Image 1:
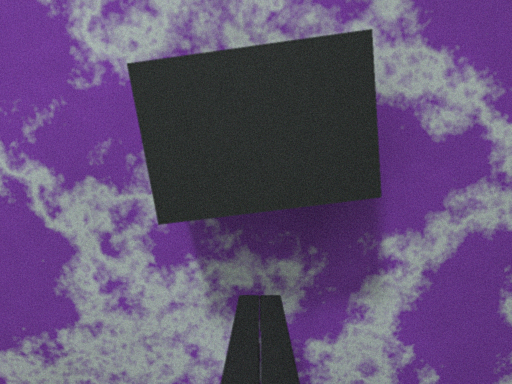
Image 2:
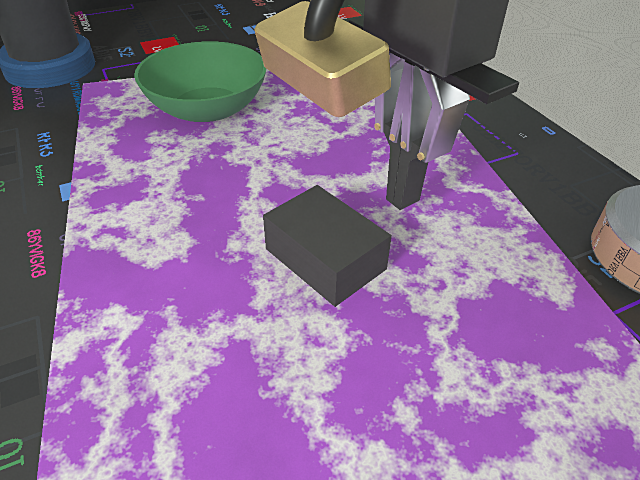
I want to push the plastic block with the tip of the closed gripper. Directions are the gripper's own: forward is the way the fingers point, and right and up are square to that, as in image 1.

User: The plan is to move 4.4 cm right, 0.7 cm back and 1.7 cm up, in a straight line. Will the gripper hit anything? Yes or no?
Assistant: No

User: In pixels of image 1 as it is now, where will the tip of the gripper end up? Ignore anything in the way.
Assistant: [394, 285]

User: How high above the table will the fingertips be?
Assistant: 2.7 cm
